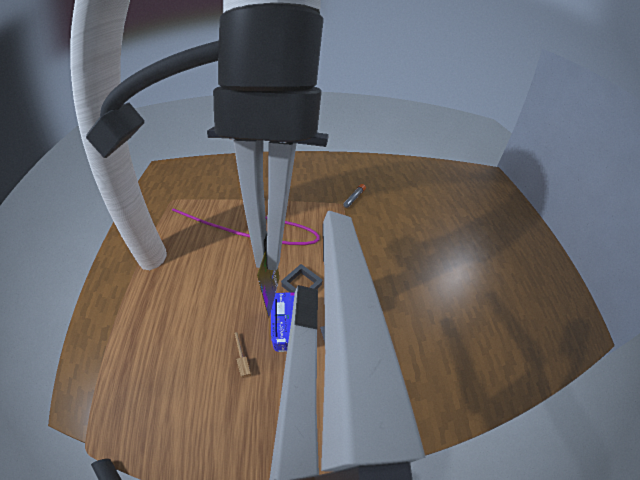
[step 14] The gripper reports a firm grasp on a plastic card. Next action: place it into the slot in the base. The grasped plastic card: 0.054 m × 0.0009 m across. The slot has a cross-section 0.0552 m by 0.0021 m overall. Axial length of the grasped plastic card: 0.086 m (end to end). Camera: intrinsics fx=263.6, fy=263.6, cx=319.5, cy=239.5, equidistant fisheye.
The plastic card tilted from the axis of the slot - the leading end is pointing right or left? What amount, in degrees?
Right, 1°
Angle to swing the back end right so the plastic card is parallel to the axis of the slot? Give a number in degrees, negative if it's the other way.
+1
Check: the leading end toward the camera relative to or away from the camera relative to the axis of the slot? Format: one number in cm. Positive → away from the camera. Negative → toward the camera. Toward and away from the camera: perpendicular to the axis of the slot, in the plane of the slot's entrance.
+0.2
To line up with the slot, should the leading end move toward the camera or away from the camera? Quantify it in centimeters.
Toward, 0.2 cm
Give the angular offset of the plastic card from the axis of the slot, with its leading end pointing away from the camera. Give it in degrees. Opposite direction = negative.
+1
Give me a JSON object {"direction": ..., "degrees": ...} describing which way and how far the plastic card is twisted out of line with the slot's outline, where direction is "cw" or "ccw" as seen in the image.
{"direction": "cw", "degrees": 13}
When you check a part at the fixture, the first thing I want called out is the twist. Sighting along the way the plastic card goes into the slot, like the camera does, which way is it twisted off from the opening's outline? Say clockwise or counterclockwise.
clockwise
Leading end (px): (274, 297)
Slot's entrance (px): (276, 317)
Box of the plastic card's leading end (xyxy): [268, 279, 279, 317]
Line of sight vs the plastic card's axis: 29°
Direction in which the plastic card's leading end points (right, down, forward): [-0.05, 0.66, 0.75]
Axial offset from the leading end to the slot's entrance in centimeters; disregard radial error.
Can't tell exactly at this size: roughly 4.4 to 7.9 cm. A closer look would help.
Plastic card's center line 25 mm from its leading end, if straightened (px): (272, 285)
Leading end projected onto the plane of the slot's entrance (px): (277, 315)
